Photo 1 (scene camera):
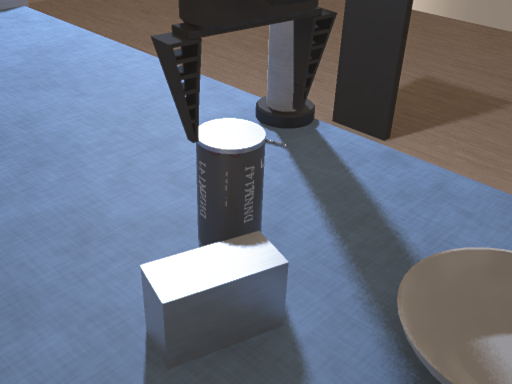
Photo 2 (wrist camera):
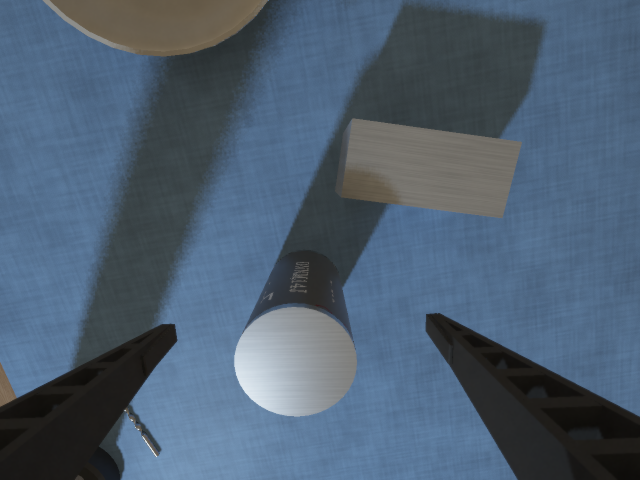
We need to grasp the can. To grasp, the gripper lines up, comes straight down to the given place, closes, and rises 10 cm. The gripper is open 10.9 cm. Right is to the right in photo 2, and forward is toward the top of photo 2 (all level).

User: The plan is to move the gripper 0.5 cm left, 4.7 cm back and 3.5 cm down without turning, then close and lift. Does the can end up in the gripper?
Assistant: Yes.

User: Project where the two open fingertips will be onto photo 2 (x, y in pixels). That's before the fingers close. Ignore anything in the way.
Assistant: (202, 374) and (389, 367)

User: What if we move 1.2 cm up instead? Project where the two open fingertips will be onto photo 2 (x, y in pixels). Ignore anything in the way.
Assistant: (163, 346) and (435, 336)

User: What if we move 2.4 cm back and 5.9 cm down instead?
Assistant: (222, 319) and (390, 312)

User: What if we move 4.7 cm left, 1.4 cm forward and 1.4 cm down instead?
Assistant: (88, 291) and (318, 281)
